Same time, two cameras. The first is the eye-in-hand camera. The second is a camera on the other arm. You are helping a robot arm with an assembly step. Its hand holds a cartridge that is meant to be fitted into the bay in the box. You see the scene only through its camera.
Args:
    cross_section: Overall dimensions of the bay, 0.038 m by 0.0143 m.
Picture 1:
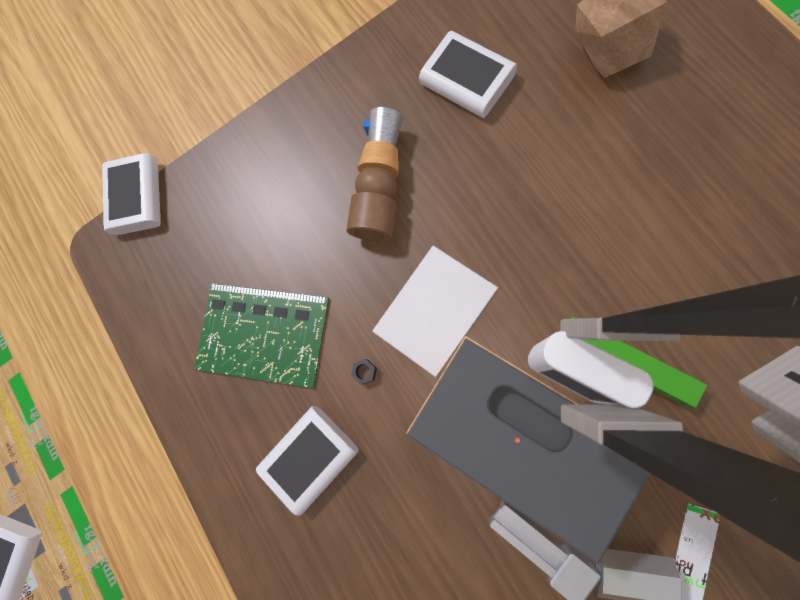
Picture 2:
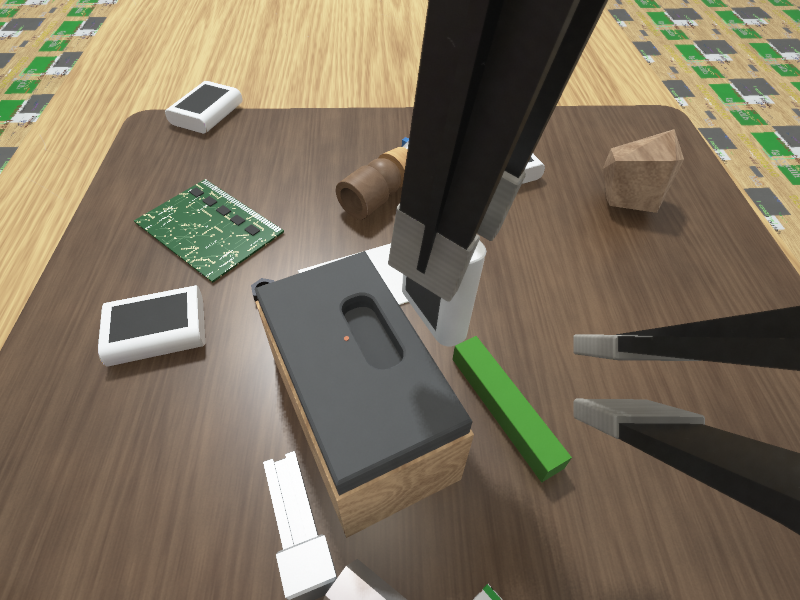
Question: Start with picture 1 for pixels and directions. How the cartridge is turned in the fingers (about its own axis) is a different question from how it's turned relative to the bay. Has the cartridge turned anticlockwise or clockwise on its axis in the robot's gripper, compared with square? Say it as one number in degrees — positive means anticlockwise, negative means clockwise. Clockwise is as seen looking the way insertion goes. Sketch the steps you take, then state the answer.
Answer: Across its leading end, its midline runs from [562, 384] to [575, 360]
Square in the fingers, that would run from [569, 386] to [568, 358]
So it's rolled about 28° clockwise
=> -28
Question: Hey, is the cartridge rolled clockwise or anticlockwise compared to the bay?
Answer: anticlockwise
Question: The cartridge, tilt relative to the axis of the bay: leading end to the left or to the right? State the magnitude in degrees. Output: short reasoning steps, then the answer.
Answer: Leading end at [569, 372]
30 mm back along its center line: [585, 370]
If it were straight, that would be at [583, 370]
The difference has a component of 1.7 px to the right
At about 2.8 px/mm, that's 1.7 / 2.8 = 0.6 mm
Its back end leans asin(0.6 / 30) = 1° that way, so its leading end points to the left
=> 1° left
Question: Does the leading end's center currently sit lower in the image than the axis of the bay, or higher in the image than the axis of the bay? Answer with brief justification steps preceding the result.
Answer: Leading end at [569, 372], bay at [530, 418]
Gap along the axis ≈ 1.4 mm
Pushed straight in, it lands at [568, 372]
Its miss has a component of 46.5 px toward the top of the picture
Scale that way ≈ 2.33 px/mm
Offset = 46.5 / 2.33 = 20.0 mm
=> higher
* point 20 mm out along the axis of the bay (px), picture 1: [535, 422]
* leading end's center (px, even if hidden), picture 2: [433, 311]
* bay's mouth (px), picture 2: [371, 329]
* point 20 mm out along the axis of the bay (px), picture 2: [369, 297]
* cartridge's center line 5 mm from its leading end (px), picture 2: [434, 303]
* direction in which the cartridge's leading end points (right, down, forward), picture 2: [-0.03, 0.63, 0.78]
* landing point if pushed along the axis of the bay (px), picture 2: [433, 313]
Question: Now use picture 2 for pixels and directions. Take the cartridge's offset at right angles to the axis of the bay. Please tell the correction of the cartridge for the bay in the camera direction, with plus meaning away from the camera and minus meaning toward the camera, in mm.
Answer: -8.7 mm
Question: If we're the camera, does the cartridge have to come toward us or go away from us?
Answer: toward us
